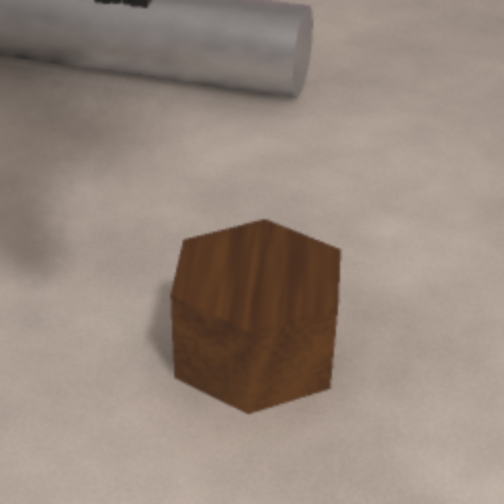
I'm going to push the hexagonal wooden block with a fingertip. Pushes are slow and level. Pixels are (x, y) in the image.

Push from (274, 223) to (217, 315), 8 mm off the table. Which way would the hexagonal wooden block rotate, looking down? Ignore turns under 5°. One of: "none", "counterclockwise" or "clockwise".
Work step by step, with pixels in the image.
In the image, it goes mostly down.
The center of mass is at (256, 314). Projected to the push's height, it's at (256, 330).
The push's line passes left of the center of mass.
Pushing down, left of the center of mass, turns it counterclockwise.
Answer: counterclockwise
